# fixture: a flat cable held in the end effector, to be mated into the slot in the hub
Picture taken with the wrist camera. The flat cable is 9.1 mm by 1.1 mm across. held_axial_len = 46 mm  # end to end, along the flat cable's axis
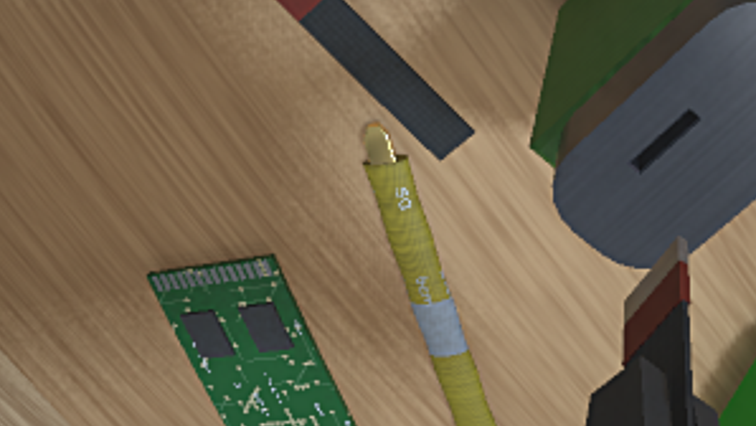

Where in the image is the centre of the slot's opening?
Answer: x=664, y=141

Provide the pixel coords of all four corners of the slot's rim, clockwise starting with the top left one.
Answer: x=630, y=164, x=689, y=110, x=698, y=119, x=639, y=171

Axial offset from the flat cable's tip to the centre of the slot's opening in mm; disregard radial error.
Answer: 24 mm

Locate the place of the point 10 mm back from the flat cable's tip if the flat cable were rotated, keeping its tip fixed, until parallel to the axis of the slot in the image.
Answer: x=655, y=335

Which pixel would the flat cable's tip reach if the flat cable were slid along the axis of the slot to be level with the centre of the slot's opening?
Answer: x=655, y=150

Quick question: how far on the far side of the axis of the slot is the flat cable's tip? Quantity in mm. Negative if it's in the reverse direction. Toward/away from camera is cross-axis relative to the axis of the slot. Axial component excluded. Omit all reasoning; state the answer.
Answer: 1

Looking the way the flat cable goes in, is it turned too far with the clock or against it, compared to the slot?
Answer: Against it

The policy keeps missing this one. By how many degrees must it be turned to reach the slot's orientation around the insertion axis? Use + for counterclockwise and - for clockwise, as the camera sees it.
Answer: -10°
